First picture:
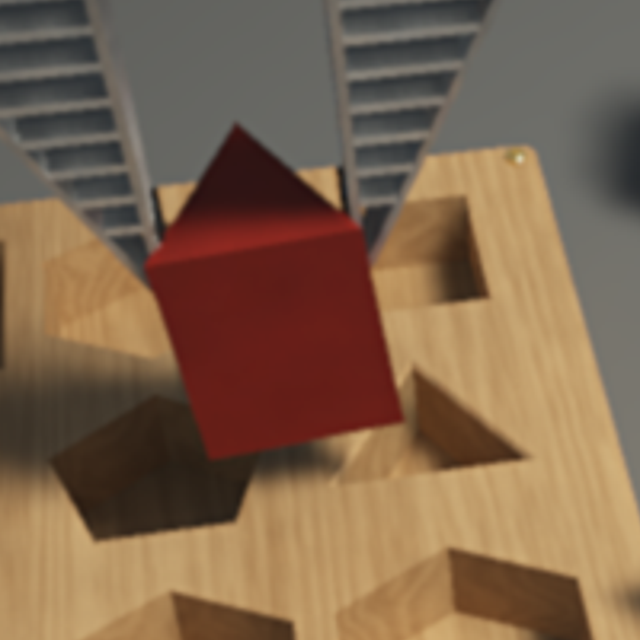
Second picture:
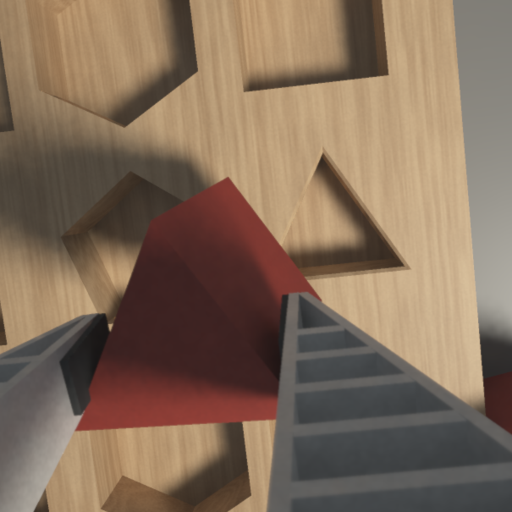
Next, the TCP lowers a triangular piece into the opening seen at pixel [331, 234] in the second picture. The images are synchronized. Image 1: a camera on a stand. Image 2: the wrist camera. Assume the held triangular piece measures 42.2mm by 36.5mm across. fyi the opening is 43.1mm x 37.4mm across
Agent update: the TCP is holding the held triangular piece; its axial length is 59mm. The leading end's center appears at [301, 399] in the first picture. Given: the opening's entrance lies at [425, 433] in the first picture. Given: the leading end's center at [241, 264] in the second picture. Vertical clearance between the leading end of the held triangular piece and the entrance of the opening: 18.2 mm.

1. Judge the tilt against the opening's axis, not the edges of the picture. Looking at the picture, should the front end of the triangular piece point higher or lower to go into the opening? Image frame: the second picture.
lower
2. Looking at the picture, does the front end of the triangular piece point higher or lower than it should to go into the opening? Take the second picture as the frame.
higher
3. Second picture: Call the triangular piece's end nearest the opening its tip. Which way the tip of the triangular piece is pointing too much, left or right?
It points too much to the right.
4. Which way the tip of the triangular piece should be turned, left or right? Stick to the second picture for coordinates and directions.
It should be turned to the left.
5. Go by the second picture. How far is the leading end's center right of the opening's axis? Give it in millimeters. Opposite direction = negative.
-25
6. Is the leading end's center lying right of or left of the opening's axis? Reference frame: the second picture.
left
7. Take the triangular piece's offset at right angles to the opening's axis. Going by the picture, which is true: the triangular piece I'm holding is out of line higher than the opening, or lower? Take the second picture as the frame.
lower
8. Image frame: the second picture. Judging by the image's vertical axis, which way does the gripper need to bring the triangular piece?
Up
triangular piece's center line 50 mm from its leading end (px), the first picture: [256, 236]
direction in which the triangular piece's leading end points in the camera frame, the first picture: [0.03, 0.58, 0.81]
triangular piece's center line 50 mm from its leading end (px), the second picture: [190, 338]
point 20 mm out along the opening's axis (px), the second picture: [334, 240]
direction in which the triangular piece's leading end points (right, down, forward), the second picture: [0.09, -0.23, 0.97]
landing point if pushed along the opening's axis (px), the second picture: [248, 256]
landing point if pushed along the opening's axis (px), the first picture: [311, 460]
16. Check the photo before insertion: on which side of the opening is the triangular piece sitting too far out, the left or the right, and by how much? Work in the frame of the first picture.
The left, 26 mm
